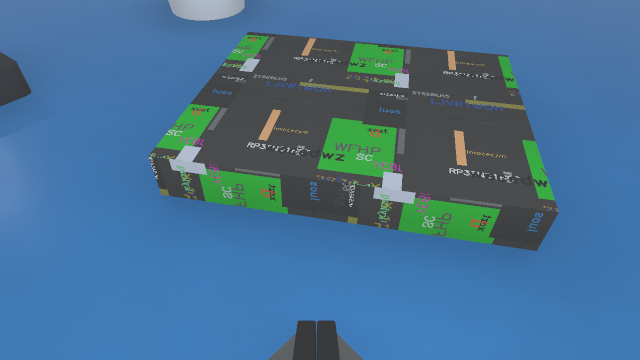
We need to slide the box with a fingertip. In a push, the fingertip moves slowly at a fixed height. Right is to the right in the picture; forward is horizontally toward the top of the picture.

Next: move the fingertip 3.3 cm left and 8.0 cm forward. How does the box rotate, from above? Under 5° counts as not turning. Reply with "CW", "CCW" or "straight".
CW

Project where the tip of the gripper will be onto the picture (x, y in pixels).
(245, 170)

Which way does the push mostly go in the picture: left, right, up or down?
up

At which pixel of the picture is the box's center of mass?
(358, 115)

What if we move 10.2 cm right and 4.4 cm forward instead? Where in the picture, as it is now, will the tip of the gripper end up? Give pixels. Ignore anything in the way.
(571, 230)

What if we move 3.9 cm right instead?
(439, 334)
